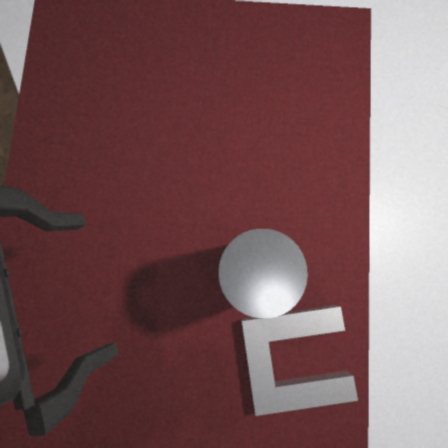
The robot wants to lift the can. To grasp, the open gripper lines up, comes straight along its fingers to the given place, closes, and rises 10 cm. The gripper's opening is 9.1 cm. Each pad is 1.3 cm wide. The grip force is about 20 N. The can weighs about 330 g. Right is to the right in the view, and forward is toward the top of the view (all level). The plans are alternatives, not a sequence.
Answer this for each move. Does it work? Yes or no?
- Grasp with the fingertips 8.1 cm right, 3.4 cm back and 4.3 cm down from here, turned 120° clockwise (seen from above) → No
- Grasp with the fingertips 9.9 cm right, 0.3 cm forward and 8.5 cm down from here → No
